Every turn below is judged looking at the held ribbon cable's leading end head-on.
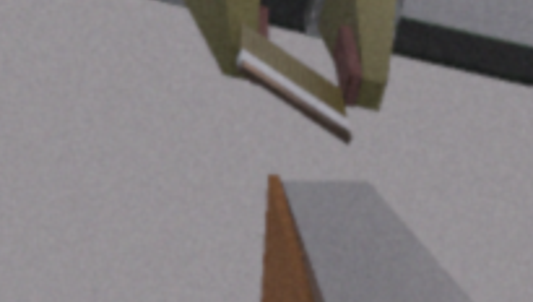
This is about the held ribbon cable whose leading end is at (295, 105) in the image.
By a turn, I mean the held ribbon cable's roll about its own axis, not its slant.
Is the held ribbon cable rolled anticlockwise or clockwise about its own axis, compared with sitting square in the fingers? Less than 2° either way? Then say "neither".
Clockwise
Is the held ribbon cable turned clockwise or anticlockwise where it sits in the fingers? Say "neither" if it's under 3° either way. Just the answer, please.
Clockwise
